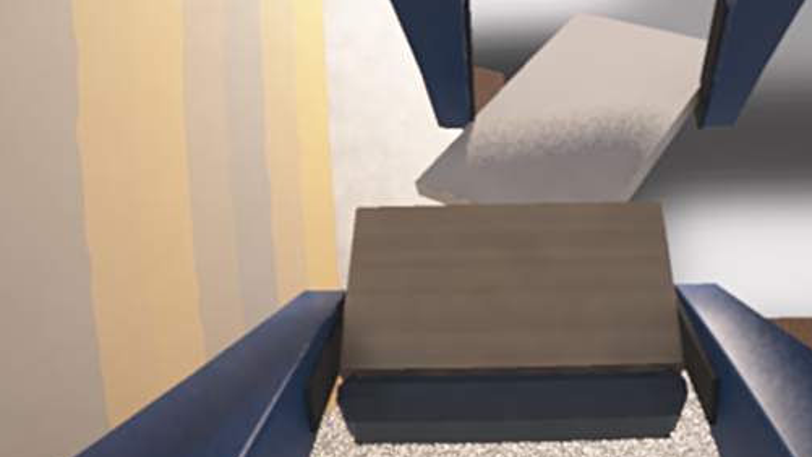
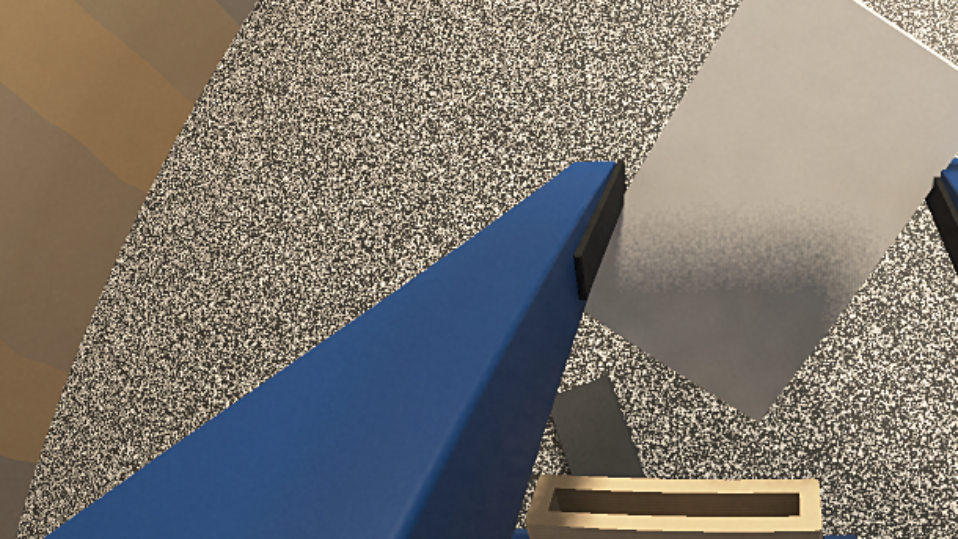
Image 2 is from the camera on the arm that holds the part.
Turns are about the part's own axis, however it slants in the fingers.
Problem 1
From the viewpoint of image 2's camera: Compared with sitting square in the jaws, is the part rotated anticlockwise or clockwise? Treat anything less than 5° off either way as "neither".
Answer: Clockwise

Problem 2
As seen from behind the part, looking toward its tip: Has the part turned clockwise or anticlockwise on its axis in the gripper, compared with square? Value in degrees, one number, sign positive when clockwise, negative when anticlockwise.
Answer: +9

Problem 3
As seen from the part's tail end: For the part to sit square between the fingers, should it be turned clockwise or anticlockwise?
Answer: Anticlockwise

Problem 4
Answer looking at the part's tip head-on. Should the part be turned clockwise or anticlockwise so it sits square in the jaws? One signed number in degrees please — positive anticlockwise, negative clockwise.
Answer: -9
